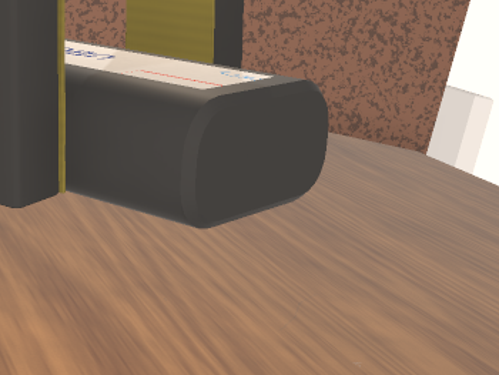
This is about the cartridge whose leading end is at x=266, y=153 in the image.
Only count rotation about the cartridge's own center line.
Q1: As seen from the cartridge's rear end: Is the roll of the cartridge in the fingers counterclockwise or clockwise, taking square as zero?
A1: Counterclockwise
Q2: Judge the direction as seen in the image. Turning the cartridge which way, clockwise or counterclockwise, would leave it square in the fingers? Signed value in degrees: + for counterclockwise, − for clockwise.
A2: 4
